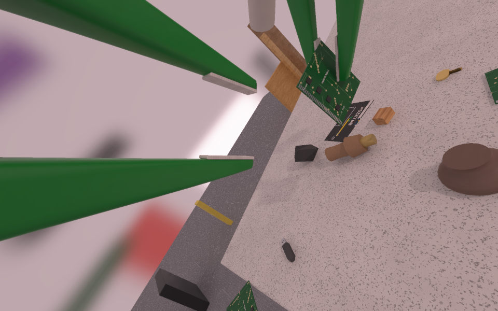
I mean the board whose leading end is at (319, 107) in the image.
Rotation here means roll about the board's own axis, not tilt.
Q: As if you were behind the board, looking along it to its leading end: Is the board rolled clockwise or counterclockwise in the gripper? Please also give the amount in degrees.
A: clockwise, 28 degrees
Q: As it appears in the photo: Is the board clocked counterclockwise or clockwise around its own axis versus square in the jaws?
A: counterclockwise
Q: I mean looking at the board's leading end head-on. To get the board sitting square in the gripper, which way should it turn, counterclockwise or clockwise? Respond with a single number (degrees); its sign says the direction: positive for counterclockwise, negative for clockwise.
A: -28
